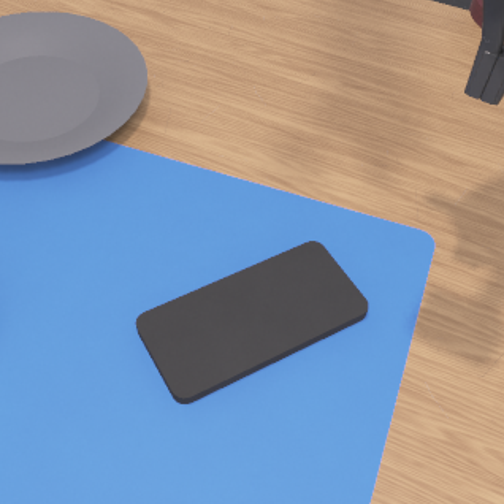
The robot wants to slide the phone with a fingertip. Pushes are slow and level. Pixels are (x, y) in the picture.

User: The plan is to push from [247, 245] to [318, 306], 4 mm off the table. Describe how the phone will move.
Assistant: It slides, and turns clockwise by about 35° (seen from above).
